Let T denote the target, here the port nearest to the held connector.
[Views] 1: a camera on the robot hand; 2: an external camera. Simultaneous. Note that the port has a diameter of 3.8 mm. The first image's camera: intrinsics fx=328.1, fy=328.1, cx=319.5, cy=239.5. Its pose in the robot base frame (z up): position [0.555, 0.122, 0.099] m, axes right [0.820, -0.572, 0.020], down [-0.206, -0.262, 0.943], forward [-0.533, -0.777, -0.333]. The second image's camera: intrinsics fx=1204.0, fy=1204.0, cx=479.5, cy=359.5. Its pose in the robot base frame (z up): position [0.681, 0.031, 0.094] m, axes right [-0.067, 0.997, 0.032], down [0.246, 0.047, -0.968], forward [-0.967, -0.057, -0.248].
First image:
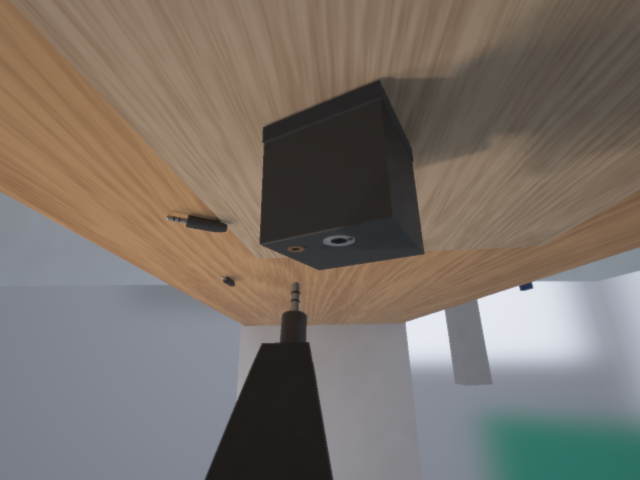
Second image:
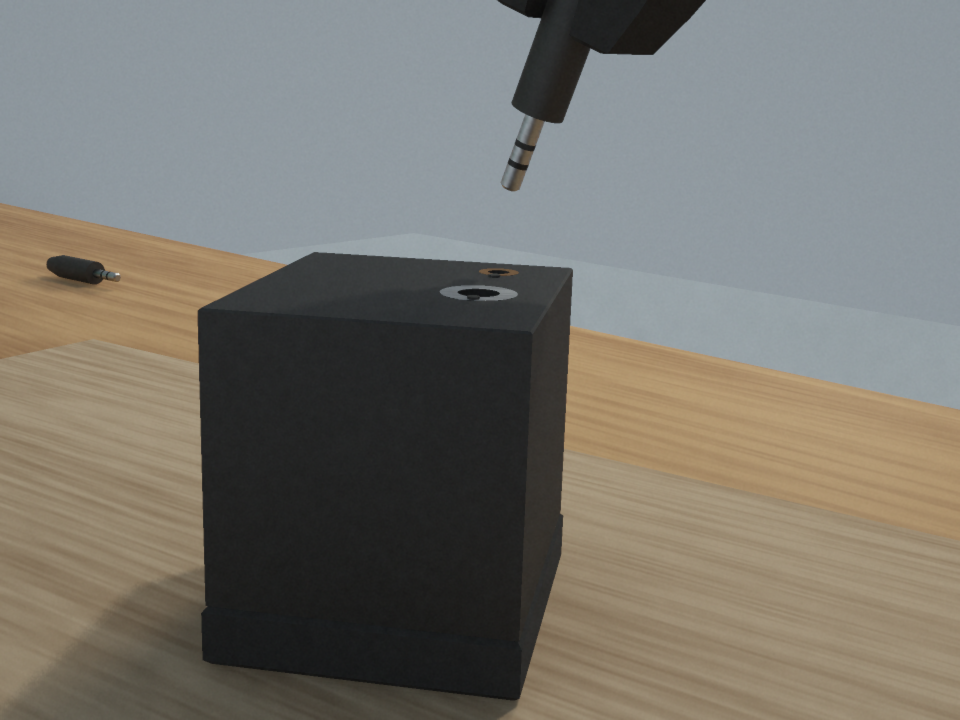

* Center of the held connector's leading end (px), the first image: [296, 283]
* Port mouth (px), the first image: [295, 249]
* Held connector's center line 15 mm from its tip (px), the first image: [294, 318]
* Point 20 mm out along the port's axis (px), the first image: [295, 297]
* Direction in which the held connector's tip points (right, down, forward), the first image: [0.00, -0.76, 0.65]
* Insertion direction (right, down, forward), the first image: [-0.02, -0.94, 0.33]
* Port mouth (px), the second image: [498, 272]
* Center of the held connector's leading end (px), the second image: [509, 188]
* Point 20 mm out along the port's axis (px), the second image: [503, 156]
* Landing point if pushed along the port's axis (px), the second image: [506, 273]
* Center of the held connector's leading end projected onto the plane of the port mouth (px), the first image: [296, 247]
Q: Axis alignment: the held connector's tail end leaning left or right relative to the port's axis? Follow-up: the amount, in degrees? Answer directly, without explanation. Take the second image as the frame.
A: 17° right
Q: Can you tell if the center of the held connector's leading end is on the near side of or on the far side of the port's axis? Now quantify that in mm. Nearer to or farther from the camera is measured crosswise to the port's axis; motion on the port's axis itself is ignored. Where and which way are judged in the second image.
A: 1.4 mm to the near side
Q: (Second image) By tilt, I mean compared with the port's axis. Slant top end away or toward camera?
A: away
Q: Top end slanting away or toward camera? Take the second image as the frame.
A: toward
